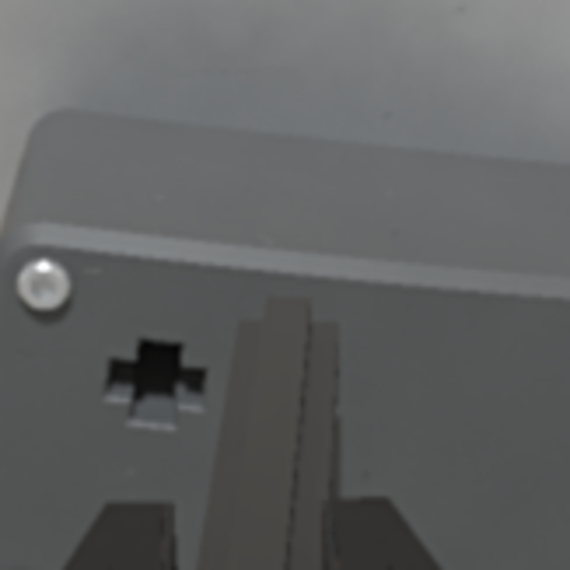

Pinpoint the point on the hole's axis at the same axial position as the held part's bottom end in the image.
(152, 426)

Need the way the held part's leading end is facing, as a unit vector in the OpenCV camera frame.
[0.02, -0.28, 0.96]

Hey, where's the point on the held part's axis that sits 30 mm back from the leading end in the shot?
(266, 540)

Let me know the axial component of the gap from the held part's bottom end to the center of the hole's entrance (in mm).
7.9 mm

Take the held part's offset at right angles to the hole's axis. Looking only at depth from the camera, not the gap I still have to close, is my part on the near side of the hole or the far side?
It's on the near side.

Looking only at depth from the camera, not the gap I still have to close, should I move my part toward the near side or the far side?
Toward the far side.

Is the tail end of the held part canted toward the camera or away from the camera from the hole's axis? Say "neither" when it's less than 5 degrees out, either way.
neither

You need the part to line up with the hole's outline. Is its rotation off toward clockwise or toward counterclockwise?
It's off toward counterclockwise.

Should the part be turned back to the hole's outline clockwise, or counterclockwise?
clockwise

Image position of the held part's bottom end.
(289, 337)

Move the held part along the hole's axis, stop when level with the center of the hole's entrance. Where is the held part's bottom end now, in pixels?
(286, 298)

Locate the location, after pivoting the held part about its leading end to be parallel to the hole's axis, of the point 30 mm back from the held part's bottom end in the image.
(304, 526)

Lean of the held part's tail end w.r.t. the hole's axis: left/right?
Left

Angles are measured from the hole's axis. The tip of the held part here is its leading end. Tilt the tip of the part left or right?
Left

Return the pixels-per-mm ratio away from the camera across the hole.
8.7
